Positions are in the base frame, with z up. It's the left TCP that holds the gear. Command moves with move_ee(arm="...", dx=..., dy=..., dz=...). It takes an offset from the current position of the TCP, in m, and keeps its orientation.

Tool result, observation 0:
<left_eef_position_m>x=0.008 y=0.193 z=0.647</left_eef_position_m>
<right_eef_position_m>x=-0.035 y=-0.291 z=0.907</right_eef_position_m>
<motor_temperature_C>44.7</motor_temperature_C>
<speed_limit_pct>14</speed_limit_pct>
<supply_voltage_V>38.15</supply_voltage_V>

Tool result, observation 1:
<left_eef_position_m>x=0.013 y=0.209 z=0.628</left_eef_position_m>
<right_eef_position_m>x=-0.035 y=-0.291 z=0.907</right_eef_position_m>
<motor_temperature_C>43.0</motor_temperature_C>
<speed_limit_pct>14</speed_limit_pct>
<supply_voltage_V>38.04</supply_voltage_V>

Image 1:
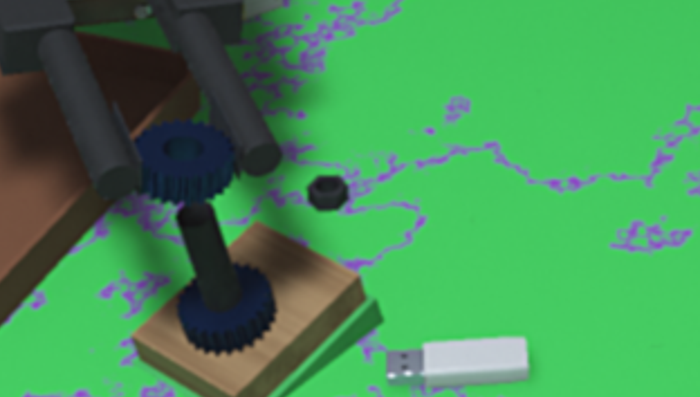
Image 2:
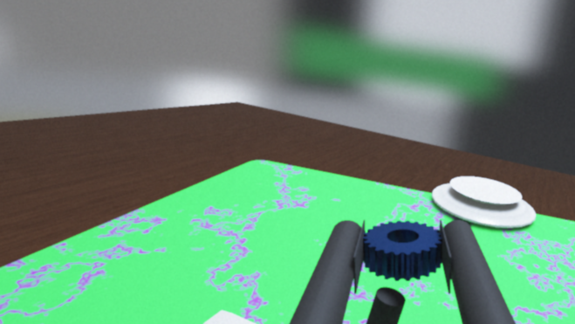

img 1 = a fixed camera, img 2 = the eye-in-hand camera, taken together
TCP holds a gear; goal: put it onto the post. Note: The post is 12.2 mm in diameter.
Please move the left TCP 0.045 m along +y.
move_ee(arm="left", dx=0.000, dy=0.045, dz=0.000)
